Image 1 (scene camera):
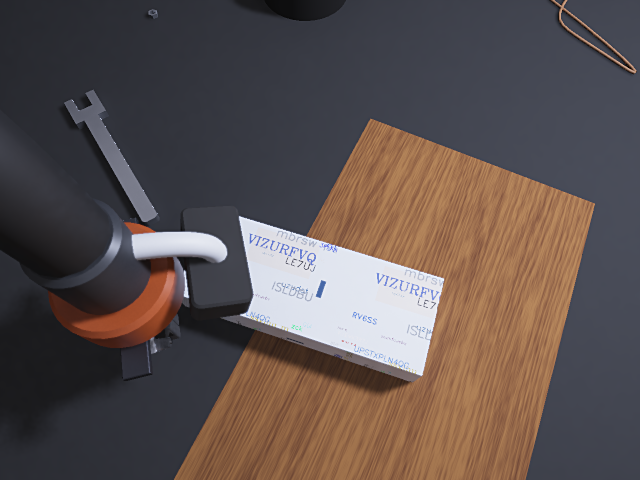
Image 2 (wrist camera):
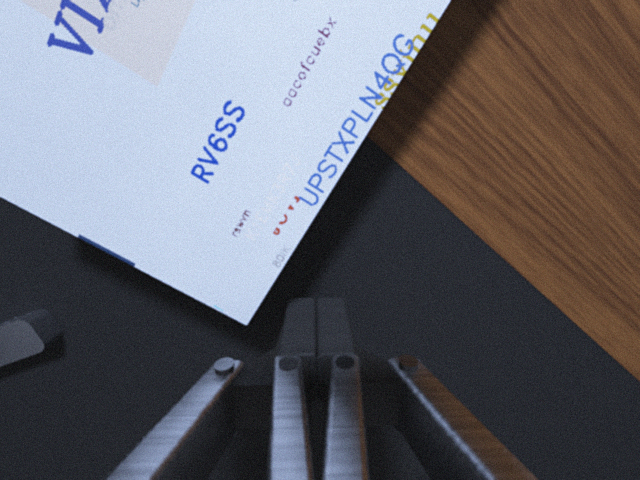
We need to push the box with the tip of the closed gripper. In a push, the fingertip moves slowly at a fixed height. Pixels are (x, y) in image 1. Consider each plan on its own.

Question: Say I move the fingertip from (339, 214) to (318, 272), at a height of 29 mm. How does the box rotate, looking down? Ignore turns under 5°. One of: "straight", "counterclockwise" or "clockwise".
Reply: straight

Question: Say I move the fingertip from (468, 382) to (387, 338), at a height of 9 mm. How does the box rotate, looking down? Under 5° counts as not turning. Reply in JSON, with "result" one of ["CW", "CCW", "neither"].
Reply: {"result": "neither"}

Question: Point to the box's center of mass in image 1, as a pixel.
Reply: (310, 292)

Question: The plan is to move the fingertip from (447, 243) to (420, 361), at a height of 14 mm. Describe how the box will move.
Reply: It slides, and turns clockwise by about 25° (seen from above).

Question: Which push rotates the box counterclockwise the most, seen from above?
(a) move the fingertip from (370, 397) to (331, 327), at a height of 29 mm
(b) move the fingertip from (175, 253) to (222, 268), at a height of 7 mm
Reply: (a)

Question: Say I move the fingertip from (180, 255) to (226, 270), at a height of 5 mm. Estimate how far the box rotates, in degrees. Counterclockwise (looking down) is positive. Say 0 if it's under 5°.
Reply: 0

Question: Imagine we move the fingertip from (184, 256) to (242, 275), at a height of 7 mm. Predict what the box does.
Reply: It slides along with almost no turn.
